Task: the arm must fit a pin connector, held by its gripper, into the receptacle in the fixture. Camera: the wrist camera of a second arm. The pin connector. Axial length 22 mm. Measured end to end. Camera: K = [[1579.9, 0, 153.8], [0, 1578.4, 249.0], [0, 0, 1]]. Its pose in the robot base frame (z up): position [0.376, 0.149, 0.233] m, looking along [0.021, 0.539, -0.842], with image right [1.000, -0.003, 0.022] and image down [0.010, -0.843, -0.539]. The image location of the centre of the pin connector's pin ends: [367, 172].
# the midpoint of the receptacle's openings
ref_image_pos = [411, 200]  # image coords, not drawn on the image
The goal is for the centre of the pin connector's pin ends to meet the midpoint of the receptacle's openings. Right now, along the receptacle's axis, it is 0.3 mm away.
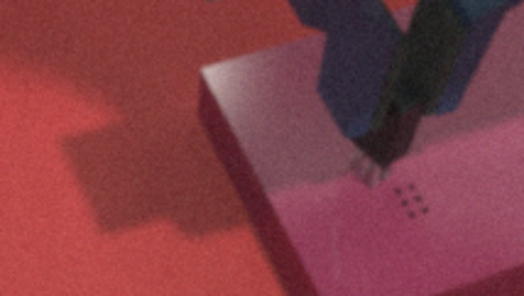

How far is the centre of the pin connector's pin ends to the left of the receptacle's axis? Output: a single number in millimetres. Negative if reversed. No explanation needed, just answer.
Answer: 8.3
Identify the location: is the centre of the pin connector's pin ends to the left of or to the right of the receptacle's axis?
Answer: Left
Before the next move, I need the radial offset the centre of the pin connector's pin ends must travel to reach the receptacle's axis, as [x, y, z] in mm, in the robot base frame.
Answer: [7.1, -5.5, 0.0]
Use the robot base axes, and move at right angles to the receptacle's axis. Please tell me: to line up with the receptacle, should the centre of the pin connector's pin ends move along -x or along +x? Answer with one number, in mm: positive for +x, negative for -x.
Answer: 7.1
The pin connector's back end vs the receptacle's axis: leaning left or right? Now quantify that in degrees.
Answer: Right, 4°
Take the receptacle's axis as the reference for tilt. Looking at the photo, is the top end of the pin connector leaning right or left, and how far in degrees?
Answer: Right, 4°
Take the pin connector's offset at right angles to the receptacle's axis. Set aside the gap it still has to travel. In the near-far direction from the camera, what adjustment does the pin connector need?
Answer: Move it nearer the camera.
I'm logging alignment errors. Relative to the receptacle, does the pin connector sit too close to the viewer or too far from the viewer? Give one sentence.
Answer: It sits too far from the viewer.
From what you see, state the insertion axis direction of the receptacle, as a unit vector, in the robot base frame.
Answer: [0.00, 0.00, -1.00]
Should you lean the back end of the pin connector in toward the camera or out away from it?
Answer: toward
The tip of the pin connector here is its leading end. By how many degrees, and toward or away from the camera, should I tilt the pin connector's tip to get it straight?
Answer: 4 degrees, away from the camera.
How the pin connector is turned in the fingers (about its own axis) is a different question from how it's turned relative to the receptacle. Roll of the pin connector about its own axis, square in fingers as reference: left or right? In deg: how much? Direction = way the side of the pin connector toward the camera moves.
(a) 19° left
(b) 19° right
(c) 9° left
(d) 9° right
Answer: b
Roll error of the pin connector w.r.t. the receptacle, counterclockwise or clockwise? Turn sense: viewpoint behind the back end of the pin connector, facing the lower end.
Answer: Counterclockwise
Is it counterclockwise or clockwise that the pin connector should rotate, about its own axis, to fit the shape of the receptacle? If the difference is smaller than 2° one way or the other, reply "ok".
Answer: Clockwise
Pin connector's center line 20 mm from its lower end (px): [394, 96]
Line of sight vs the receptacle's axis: 36°
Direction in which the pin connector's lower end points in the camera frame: [-0.10, 0.57, 0.81]
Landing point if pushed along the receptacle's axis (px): [367, 173]
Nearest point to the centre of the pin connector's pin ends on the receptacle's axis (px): [412, 199]
